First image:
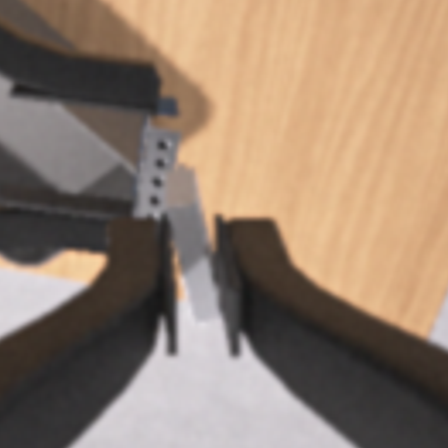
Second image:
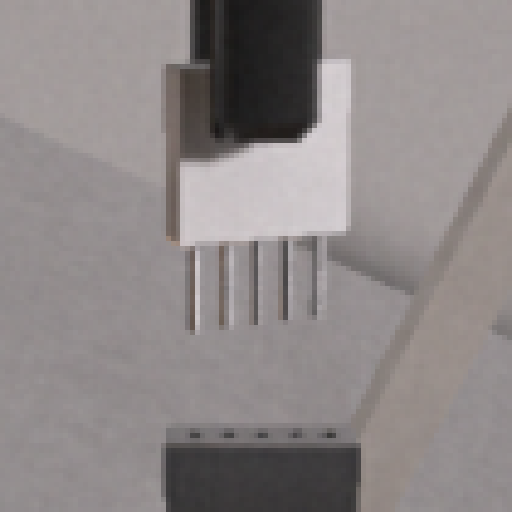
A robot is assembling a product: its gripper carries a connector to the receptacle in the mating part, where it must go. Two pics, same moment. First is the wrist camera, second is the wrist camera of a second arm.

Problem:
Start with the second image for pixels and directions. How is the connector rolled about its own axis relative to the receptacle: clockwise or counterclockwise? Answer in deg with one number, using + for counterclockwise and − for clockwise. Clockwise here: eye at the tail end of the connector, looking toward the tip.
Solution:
21

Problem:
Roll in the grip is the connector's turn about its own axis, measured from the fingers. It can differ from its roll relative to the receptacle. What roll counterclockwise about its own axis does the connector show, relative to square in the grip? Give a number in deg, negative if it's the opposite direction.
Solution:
13

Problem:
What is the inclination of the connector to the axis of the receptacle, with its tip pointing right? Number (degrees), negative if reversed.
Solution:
1

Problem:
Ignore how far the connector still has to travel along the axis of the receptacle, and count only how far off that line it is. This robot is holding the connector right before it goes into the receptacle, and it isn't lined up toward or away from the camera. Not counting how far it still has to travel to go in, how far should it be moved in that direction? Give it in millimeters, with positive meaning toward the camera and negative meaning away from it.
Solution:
+5.5 mm

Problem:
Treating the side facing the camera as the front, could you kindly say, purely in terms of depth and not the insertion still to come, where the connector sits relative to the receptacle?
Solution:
Behind it
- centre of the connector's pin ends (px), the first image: [191, 205]
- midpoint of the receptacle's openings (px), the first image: [157, 182]
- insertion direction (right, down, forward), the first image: [0.04, -0.23, 0.97]
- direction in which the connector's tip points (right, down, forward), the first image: [0.07, -0.21, 0.97]
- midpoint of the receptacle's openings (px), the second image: [261, 434]
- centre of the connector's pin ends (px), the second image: [257, 322]
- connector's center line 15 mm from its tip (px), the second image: [257, 180]
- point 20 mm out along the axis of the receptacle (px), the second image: [263, 241]
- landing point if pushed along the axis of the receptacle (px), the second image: [255, 418]
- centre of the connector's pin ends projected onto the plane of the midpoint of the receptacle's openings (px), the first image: [188, 185]

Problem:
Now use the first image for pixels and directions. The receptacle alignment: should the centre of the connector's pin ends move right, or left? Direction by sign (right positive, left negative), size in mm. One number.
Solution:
-5.5

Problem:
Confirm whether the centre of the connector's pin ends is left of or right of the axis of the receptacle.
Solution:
right
